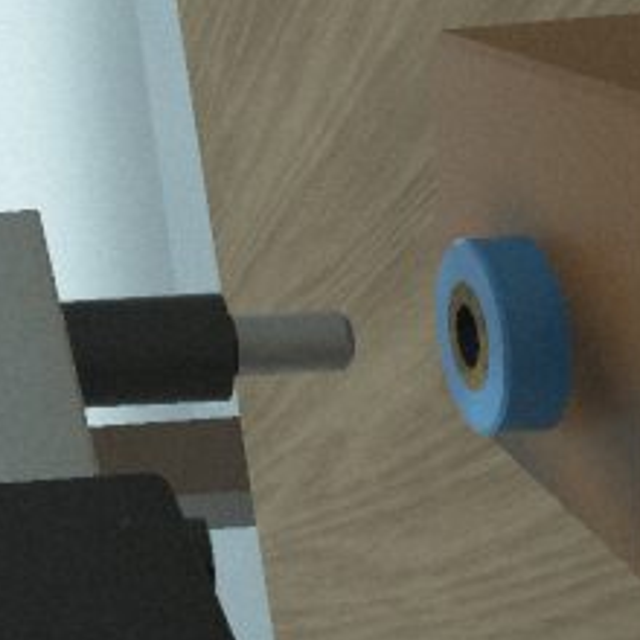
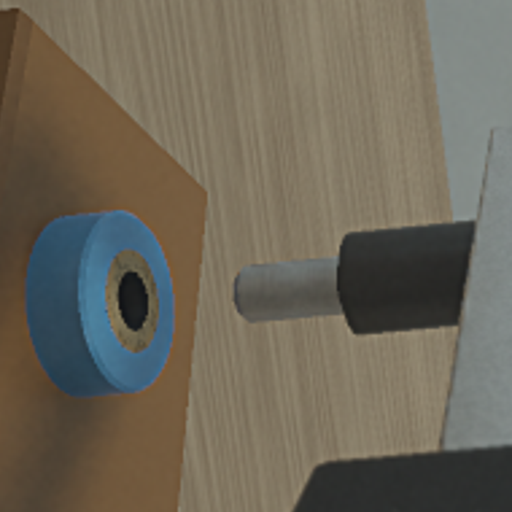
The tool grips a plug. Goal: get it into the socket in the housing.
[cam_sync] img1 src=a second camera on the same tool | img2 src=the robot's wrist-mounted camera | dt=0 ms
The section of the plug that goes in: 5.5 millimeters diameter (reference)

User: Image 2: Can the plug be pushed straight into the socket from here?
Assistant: Yes. It's lined up and straight, so slide it straight in.
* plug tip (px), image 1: [348, 339]
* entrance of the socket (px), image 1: [468, 336]
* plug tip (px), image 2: [240, 294]
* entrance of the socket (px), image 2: [132, 300]
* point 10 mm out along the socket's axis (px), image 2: [234, 290]
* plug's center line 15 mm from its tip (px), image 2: [396, 279]
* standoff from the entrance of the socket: 10.4 mm
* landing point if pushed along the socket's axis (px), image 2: [135, 305]
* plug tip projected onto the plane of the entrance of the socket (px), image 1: [469, 331]
